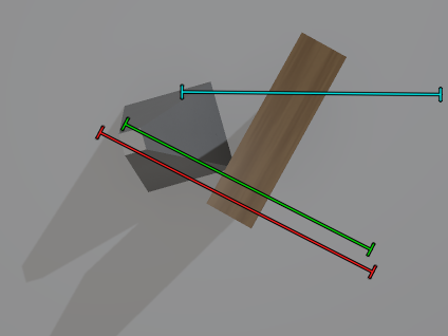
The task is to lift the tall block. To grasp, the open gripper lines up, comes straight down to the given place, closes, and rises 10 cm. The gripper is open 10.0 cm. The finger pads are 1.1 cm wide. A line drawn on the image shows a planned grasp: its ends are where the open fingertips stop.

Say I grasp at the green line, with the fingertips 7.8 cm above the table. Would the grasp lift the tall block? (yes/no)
yes
